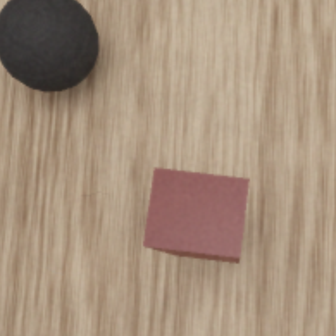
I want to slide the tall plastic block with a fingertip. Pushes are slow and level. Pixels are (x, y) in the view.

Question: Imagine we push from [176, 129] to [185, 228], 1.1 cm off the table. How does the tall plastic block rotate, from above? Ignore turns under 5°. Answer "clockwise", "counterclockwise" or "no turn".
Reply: counterclockwise
